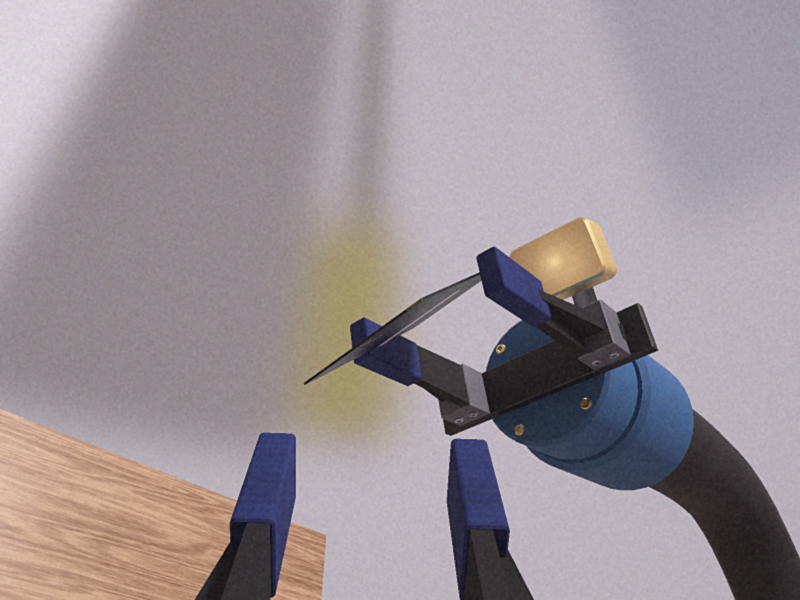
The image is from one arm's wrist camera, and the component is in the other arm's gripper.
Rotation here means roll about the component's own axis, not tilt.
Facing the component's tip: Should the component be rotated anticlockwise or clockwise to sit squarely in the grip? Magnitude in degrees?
7 deg clockwise
